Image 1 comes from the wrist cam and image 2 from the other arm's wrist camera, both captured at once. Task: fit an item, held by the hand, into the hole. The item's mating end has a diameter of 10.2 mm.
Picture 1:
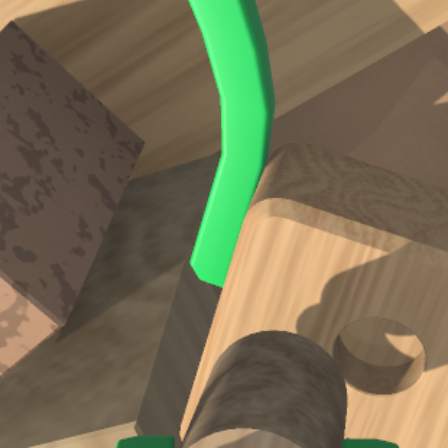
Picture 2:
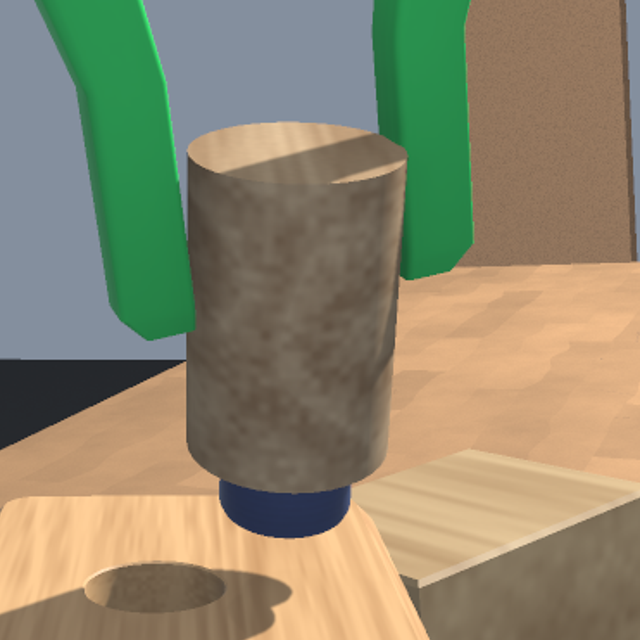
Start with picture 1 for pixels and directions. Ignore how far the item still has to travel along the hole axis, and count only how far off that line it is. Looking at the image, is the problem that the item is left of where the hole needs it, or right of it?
It's left of it.
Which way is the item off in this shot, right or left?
It's off to the left.
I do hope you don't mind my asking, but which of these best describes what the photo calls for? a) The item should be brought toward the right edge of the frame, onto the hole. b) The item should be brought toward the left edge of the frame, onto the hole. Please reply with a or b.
a
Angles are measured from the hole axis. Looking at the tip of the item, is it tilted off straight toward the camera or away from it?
Away
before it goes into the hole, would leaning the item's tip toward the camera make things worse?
no
